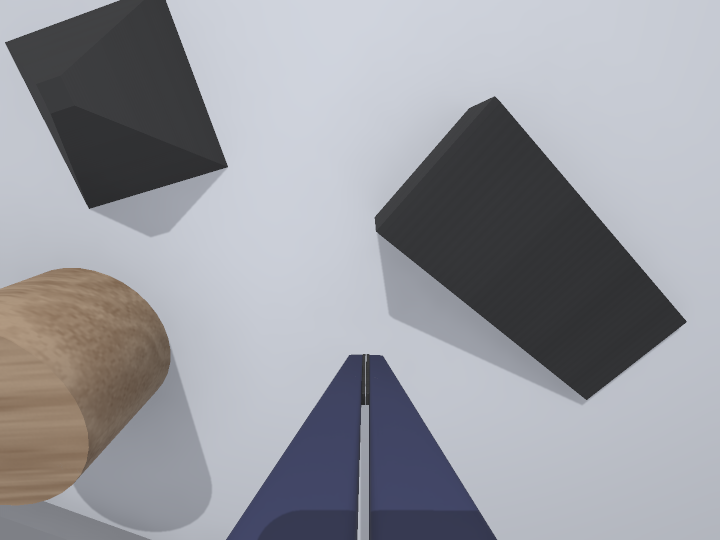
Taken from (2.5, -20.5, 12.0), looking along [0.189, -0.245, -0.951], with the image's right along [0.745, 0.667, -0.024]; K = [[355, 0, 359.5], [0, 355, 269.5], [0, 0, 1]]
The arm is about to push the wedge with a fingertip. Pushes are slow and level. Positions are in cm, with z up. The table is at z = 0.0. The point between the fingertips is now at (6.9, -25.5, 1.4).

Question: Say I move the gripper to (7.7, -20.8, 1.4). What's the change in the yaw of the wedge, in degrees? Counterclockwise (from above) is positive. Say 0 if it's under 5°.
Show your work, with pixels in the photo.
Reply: The push goes from (365, 359) to (485, 278).
In the photo, it goes mostly right.
The center of mass is at (514, 250). Projected to the push's height, it's at (521, 254).
The push's line passes through the center of mass.
Pushing right, through the center of mass, slides it with almost no turn.
Answer: 0

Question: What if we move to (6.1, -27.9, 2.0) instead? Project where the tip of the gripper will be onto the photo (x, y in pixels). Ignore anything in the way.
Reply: (299, 401)

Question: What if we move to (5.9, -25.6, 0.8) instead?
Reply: (344, 335)
